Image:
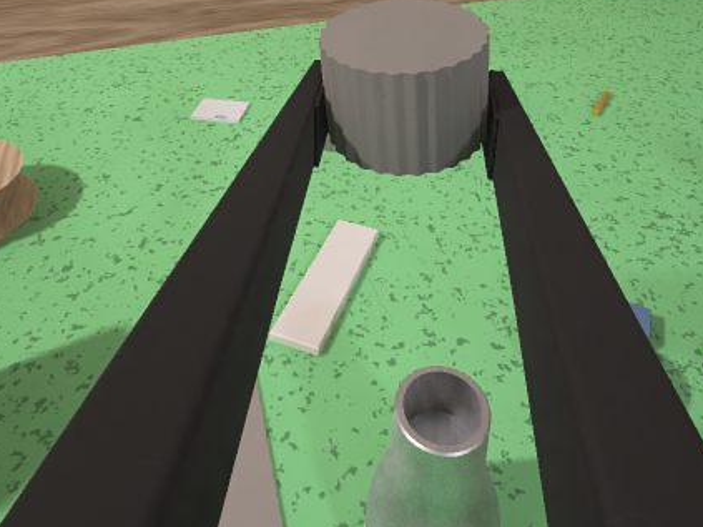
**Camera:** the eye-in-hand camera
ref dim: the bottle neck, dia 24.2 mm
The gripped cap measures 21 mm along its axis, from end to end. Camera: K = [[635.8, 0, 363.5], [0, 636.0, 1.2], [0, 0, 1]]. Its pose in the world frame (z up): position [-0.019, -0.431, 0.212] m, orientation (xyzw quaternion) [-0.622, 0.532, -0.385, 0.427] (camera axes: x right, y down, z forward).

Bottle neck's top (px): (442, 406)
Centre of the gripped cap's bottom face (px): (407, 124)
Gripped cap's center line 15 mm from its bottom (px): (404, 58)
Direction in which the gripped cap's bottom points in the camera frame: [0.06, 0.92, 0.40]
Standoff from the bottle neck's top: 83.1 mm
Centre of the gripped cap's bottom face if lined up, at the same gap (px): (469, 114)
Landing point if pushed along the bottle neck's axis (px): (391, 424)
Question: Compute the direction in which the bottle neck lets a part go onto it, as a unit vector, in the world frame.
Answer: [0.00, 0.00, -1.00]
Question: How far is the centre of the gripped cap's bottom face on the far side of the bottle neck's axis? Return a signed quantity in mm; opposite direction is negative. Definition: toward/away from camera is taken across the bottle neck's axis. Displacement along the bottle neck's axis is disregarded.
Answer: -6.7
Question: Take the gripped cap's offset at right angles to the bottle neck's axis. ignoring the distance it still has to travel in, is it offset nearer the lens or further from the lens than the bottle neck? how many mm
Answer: nearer the lens, 6.7 mm
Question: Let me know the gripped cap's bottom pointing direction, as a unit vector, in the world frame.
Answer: [0.07, -0.08, -0.99]
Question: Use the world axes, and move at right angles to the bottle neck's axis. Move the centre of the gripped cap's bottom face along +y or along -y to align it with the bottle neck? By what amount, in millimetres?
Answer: 12.3 mm -y
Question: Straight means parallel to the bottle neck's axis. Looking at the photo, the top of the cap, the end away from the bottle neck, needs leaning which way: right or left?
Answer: right
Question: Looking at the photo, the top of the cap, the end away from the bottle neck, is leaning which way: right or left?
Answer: left
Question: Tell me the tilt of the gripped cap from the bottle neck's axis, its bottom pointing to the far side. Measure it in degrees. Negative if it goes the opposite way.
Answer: 4
